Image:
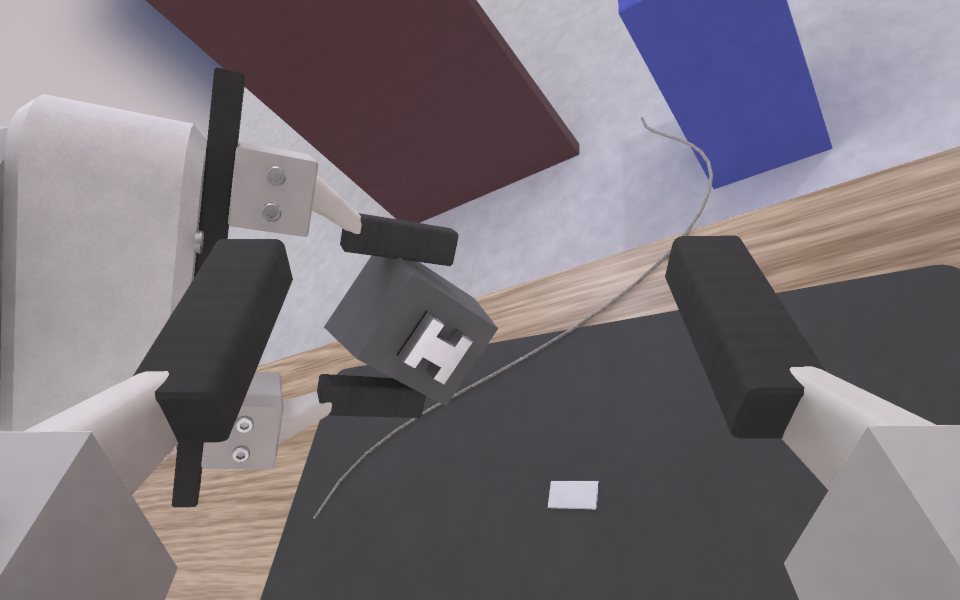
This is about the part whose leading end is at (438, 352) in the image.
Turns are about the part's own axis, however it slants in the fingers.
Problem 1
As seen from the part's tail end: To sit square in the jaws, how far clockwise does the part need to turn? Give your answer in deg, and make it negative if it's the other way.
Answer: 25
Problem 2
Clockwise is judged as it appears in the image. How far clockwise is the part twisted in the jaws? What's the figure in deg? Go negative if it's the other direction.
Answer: 25
